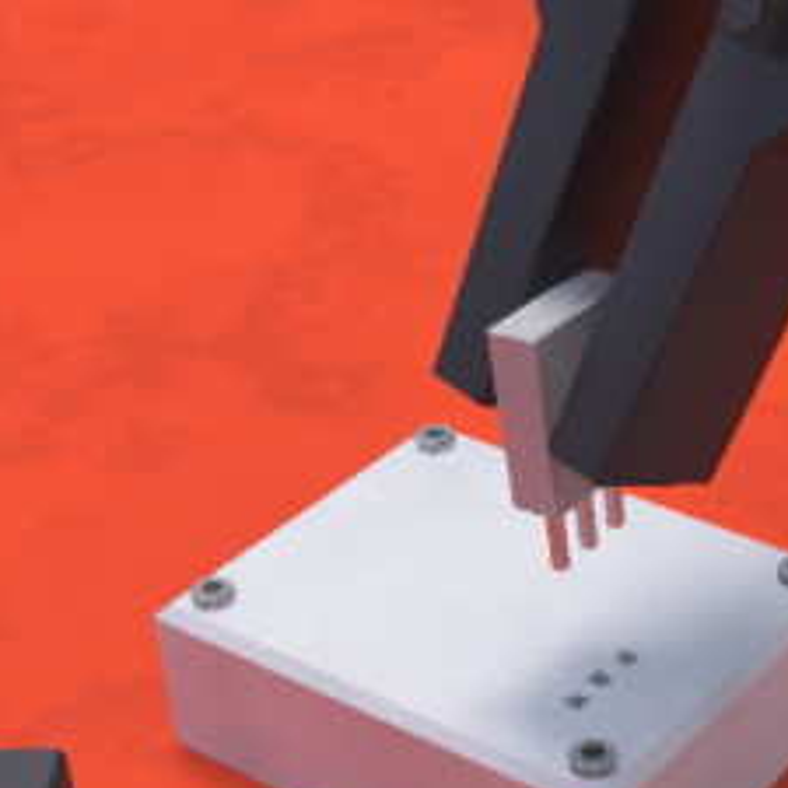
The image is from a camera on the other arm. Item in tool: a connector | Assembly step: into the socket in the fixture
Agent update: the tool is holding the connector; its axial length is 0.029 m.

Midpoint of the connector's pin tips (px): (589, 546)
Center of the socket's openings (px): (601, 677)
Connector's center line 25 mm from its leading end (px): (563, 338)
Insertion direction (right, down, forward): [0.03, 0.75, 0.66]
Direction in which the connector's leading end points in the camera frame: [0.12, 0.78, 0.62]
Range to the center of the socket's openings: 24.8 cm
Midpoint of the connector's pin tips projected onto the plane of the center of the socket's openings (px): (592, 682)

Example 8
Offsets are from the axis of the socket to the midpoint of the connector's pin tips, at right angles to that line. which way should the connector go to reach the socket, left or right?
right

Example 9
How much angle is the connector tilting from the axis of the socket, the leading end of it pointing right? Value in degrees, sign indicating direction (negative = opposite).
5

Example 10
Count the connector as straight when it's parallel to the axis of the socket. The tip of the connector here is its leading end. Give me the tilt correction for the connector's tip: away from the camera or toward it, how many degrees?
Away from the camera, 3°

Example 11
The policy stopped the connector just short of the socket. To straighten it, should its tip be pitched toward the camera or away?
Its tip should be pitched away from the camera.

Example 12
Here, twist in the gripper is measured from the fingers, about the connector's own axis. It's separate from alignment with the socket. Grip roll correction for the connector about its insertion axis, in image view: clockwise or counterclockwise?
clockwise

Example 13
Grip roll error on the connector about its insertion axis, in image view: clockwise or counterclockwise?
counterclockwise
